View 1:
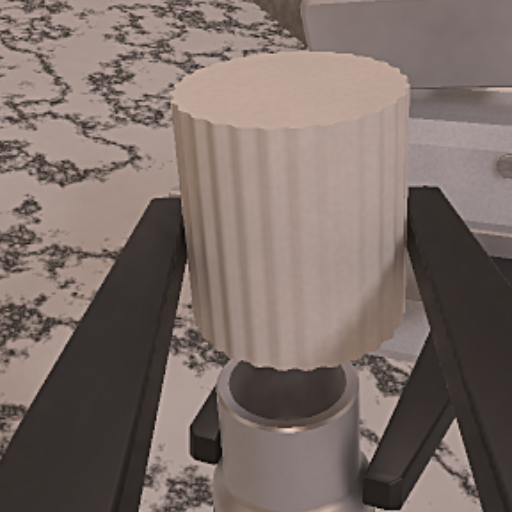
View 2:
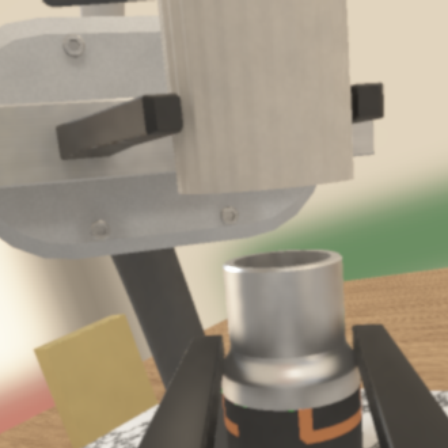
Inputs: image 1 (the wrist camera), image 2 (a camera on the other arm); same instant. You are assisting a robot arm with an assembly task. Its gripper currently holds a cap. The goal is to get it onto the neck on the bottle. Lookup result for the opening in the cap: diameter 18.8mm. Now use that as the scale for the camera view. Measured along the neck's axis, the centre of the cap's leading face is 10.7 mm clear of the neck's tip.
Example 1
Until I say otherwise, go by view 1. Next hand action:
Move the cap 1.8 mm to the left. Then slide it straight on.
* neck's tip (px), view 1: x=287, y=380
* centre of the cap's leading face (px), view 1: x=298, y=304
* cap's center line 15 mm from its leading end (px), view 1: x=293, y=188
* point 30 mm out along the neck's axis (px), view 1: x=275, y=154
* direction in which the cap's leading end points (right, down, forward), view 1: [0.07, 0.91, 0.42]
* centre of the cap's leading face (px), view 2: x=265, y=185
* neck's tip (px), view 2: x=281, y=258
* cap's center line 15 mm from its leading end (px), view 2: x=257, y=72
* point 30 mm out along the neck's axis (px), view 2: x=266, y=38
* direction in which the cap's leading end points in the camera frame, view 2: [0.08, 0.96, 0.26]
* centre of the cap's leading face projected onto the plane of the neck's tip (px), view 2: x=271, y=260
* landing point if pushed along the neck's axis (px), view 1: x=301, y=378

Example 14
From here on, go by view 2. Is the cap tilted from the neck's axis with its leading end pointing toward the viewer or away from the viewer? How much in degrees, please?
0 degrees
